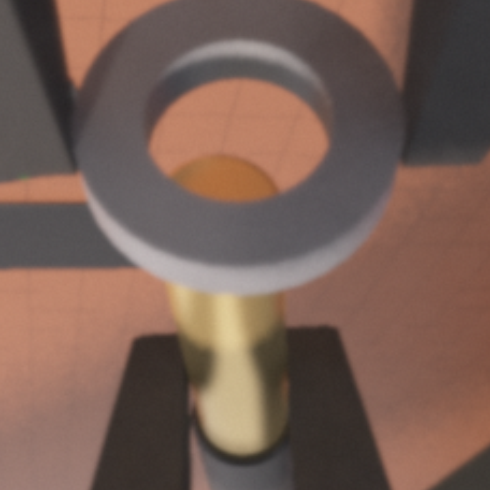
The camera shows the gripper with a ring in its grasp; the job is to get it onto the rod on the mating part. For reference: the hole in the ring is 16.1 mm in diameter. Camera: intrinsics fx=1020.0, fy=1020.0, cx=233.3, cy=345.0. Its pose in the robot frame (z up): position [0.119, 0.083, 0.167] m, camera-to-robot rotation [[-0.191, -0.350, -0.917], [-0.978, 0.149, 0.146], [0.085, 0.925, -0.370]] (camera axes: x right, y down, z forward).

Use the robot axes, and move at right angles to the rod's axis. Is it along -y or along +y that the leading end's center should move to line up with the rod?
+y
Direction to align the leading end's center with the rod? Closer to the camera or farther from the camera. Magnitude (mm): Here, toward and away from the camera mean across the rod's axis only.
Closer, 4 mm
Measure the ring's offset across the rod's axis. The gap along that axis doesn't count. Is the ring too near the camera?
No
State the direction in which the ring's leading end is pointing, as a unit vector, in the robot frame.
[-0.98, 0.17, 0.01]
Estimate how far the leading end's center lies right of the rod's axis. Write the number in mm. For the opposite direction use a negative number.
+3
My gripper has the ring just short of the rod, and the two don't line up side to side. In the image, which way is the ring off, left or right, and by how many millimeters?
Right, 3 mm
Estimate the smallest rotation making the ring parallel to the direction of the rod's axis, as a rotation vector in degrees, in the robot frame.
[0, 2, 2]
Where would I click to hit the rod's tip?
(215, 206)
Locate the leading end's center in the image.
(238, 154)
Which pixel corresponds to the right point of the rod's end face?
(273, 199)
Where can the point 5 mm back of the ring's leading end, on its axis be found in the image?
(238, 121)
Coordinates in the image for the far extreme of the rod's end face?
(210, 157)
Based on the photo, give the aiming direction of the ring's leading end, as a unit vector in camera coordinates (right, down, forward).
[0.02, 0.38, 0.93]
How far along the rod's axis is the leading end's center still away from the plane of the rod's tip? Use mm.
2 mm
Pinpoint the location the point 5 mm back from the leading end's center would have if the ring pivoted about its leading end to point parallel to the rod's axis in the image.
(235, 120)
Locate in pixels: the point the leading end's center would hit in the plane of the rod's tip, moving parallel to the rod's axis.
(240, 169)
